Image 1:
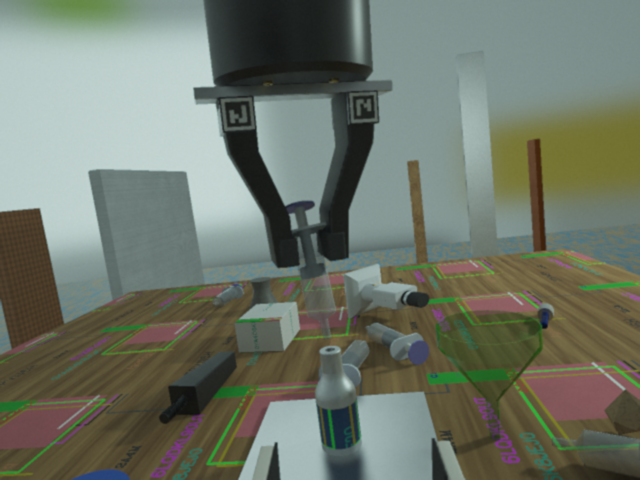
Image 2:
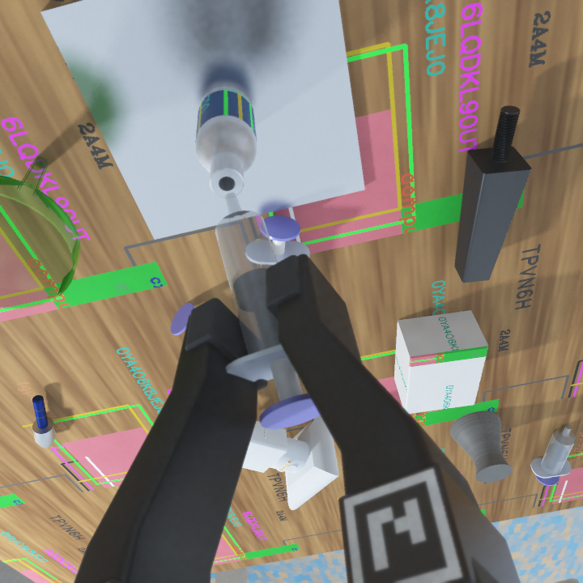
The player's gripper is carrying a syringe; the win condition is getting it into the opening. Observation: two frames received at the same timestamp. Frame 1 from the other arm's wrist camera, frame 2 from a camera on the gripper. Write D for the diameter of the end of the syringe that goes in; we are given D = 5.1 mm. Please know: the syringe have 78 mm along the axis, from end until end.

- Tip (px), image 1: [327, 338]
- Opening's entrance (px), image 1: [329, 349]
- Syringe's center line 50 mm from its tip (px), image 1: [308, 251]
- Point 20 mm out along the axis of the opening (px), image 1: [325, 314]
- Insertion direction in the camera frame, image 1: [0.12, 0.98, 0.13]
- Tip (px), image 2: [230, 196]
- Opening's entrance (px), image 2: [226, 183]
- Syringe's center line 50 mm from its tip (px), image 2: [268, 323]
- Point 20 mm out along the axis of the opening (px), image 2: [227, 217]
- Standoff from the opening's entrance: 6 mm
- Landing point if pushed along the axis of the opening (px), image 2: [230, 187]
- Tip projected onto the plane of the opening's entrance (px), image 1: [328, 348]

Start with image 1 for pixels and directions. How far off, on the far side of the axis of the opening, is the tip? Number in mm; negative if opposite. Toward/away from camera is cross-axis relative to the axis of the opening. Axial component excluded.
2

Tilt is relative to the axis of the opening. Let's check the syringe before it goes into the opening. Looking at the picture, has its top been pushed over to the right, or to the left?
Left

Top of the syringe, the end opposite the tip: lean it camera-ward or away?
Camera-ward

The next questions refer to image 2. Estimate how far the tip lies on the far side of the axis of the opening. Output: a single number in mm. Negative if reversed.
1
